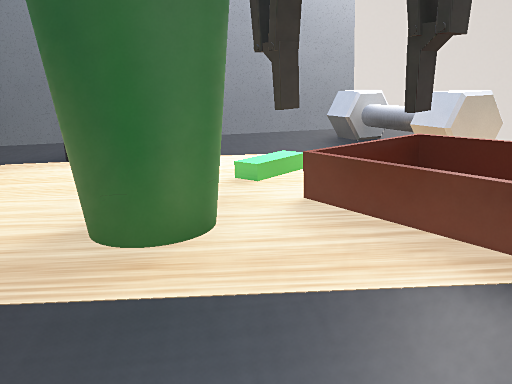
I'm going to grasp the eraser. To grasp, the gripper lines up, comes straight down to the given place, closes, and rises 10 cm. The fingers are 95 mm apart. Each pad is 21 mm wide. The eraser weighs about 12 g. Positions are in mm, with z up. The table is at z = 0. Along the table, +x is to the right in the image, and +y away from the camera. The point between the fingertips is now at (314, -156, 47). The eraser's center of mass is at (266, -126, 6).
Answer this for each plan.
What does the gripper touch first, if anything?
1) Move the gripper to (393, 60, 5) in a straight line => The dumbbell
